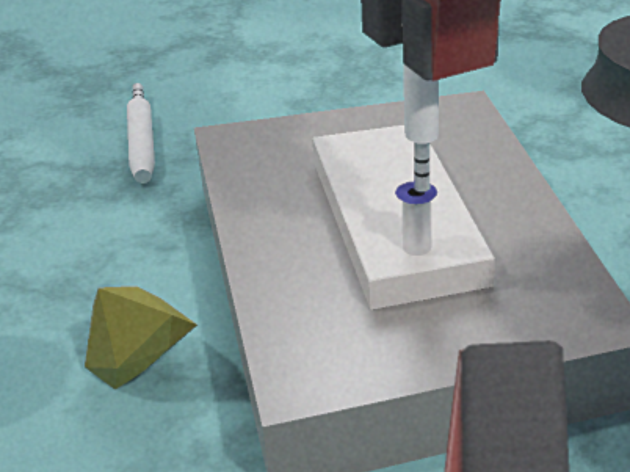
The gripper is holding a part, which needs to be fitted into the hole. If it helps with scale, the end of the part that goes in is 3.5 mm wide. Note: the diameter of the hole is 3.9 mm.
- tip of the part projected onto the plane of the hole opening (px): [422, 196]
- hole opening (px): [416, 192]
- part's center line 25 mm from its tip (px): [421, 88]
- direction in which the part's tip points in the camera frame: [-0.05, 0.79, 0.61]
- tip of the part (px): [422, 188]
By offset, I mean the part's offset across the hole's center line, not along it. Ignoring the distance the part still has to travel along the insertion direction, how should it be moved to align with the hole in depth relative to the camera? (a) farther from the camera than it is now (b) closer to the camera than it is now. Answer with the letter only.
a
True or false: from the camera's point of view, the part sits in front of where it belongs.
True
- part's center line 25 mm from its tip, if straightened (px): [421, 86]
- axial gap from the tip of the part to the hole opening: 1.9 mm
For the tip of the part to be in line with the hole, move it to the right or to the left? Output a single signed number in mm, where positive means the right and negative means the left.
-1.3
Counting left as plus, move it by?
1.3 mm
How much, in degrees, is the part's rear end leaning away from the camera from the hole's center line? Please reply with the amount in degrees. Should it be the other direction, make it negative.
-2
